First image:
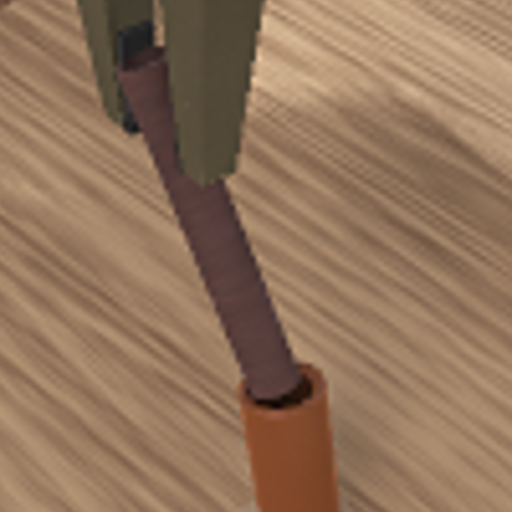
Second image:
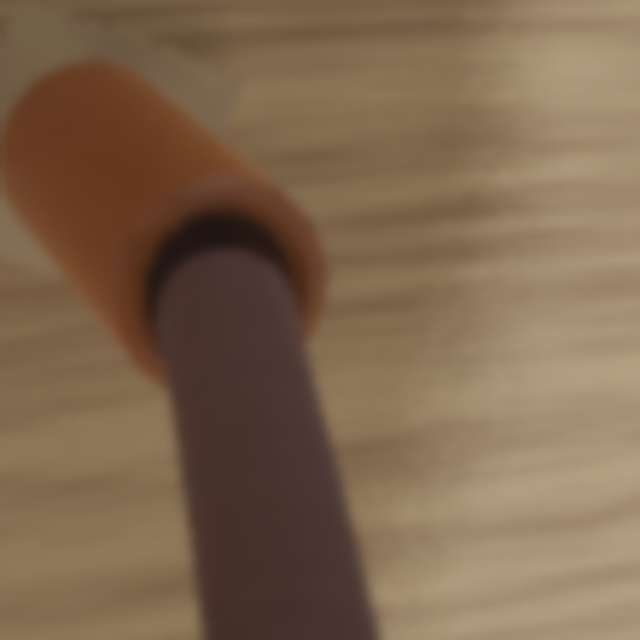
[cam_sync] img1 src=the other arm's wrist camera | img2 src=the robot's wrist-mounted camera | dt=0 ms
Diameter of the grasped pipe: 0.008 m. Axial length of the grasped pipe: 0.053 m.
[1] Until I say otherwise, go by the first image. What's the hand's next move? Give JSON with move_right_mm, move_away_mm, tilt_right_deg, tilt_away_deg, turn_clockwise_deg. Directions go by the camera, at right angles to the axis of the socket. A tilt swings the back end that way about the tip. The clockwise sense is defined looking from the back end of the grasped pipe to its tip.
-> {"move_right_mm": 0.9, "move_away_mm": 0.5, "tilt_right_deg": 12, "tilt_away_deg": -7, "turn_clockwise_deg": 0}
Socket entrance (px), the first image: [281, 385]
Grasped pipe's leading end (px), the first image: [275, 382]
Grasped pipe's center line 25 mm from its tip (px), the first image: [217, 240]
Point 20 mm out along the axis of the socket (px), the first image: [265, 275]
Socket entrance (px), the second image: [222, 291]
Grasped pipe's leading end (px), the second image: [225, 314]
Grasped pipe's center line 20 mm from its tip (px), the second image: [261, 482]
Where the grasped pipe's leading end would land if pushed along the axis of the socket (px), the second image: [219, 308]
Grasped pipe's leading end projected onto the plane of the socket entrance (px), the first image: [276, 388]
